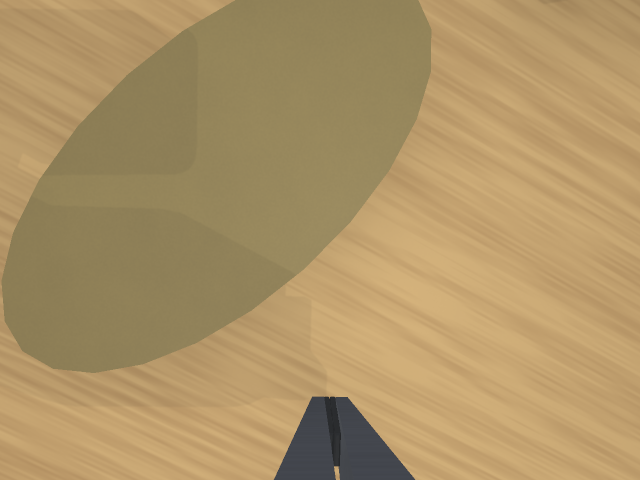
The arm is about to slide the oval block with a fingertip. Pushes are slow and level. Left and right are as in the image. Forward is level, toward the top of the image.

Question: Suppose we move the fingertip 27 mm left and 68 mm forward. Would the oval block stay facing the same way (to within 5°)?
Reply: Yes

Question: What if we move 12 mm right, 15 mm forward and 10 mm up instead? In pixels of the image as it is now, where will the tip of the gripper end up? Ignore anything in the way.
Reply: (366, 382)

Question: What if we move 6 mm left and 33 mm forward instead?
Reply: (312, 320)

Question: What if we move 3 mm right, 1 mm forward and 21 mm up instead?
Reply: (345, 447)
